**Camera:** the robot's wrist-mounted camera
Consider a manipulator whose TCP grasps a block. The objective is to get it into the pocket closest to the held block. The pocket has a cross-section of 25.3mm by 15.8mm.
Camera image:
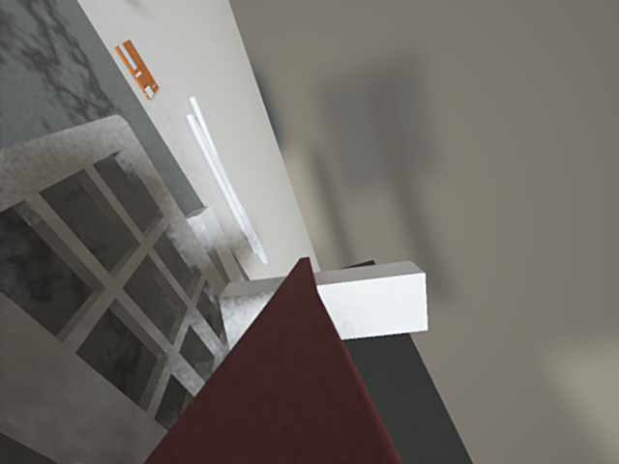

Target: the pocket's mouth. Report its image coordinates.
(215, 313)

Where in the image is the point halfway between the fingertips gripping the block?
(310, 296)

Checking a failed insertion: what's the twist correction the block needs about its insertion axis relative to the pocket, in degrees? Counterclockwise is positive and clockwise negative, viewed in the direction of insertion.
19°

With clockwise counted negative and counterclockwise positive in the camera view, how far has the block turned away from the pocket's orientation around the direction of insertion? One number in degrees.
-19°

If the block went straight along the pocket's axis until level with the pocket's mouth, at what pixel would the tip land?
(219, 318)

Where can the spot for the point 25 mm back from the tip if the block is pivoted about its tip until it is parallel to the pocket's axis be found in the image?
(284, 301)

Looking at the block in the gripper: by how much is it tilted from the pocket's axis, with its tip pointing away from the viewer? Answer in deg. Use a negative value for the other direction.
-5

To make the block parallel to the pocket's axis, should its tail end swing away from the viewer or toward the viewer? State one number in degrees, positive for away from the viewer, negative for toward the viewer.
-5

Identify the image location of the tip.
(229, 316)

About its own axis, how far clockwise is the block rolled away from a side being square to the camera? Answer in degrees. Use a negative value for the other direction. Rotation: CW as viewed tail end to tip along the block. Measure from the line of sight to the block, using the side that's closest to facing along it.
-28

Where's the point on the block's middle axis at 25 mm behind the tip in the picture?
(286, 309)

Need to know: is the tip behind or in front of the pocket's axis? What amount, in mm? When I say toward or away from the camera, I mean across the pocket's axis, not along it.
2.4 mm behind

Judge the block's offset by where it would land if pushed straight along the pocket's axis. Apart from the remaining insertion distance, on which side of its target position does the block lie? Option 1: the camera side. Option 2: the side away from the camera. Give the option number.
2

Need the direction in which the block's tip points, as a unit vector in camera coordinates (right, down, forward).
[-0.99, 0.13, 0.05]

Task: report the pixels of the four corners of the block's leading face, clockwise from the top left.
(228, 283), (238, 331), (229, 351), (218, 297)

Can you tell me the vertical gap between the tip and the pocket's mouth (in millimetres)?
4.6

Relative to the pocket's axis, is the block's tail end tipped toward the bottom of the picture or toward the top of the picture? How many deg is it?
8 deg down

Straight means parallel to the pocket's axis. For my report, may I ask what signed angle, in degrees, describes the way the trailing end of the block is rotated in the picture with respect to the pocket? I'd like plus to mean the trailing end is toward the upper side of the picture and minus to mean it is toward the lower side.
-8°
